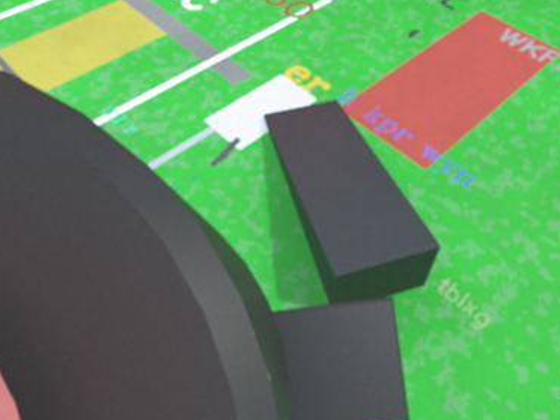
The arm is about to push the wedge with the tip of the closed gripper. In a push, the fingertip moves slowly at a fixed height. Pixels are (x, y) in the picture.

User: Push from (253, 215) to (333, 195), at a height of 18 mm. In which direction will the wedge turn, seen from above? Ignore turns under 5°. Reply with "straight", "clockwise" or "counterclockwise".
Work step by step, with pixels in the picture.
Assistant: In the picture, it goes mostly right.
The center of mass is at (346, 204). Projected to the push's height, it's at (347, 192).
The push's line passes through the center of mass.
Pushing right, through the center of mass, slides it with almost no turn.
Answer: straight
